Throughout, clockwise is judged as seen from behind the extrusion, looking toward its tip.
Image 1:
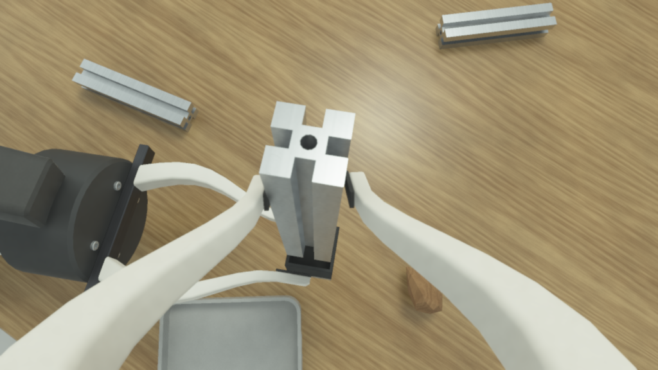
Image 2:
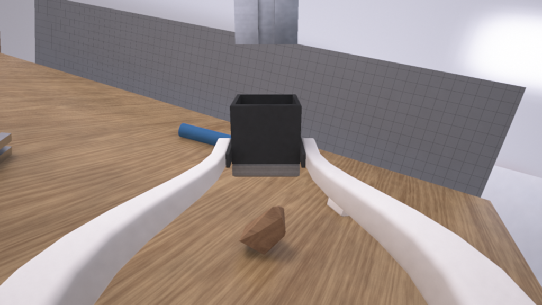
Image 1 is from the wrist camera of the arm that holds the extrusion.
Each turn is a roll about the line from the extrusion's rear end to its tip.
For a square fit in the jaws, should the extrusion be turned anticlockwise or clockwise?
Anticlockwise

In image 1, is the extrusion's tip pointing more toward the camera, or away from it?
Away

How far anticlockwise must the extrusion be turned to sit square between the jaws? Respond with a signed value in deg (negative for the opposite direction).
12
